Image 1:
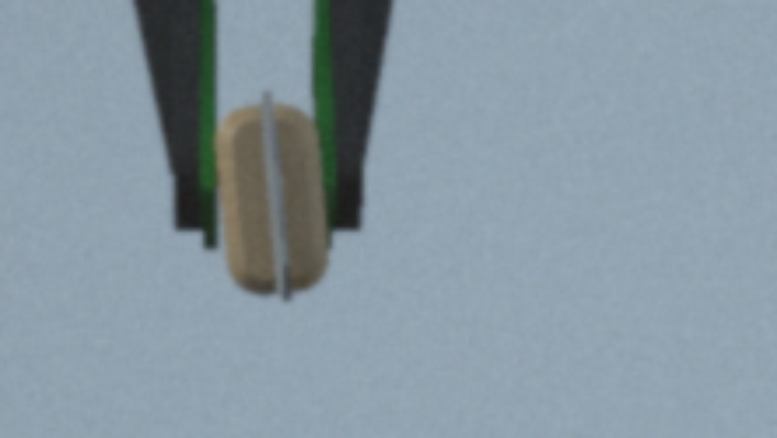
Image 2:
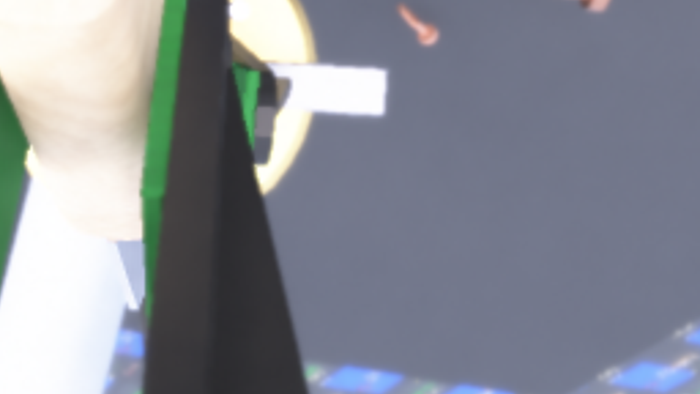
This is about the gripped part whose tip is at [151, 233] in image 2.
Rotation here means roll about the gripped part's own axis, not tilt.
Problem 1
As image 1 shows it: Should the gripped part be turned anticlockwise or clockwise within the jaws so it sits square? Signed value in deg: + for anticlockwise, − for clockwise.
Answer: -4.8
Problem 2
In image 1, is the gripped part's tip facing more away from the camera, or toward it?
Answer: Toward
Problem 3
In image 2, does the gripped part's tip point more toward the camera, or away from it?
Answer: Away
